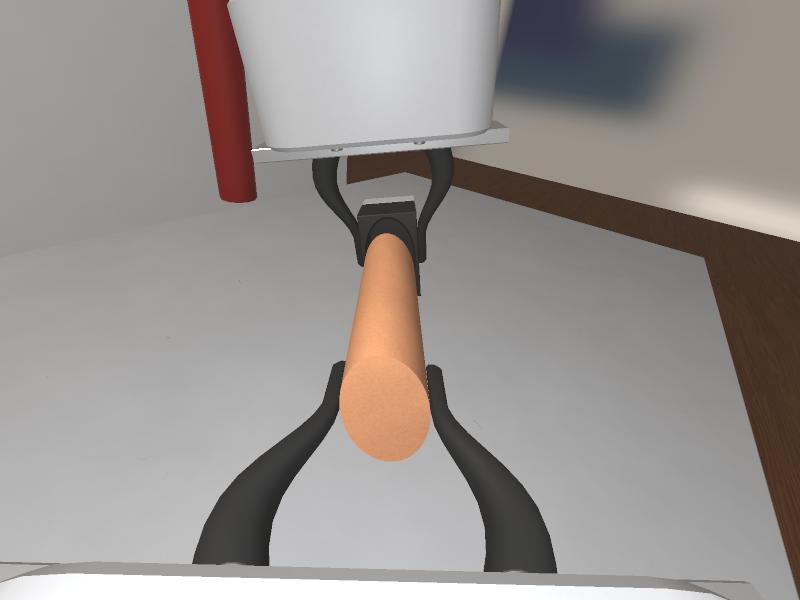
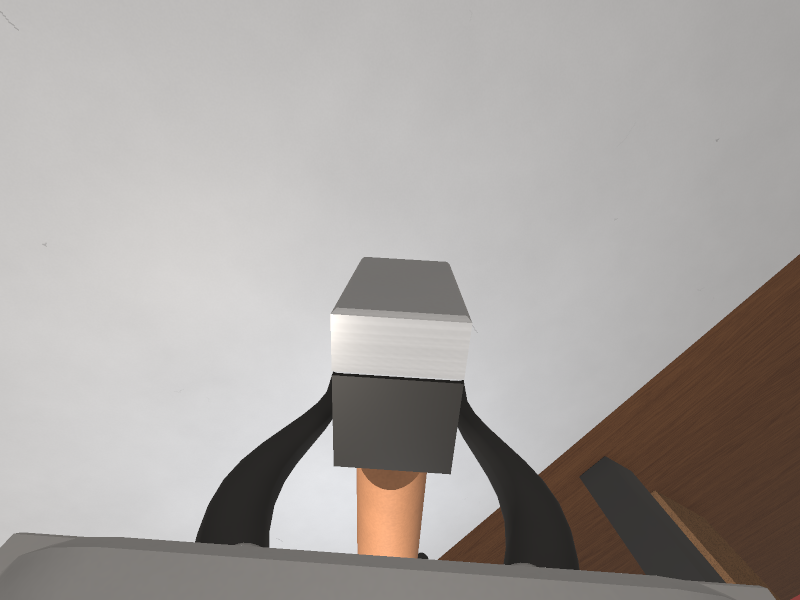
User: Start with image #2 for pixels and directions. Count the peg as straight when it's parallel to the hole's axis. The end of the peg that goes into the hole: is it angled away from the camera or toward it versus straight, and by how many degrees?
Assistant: Toward the camera, 3°
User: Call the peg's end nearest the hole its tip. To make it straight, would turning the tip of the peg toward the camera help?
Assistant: No
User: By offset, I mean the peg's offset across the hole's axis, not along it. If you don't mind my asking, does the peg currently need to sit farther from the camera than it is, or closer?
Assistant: closer
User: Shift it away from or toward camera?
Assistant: Toward
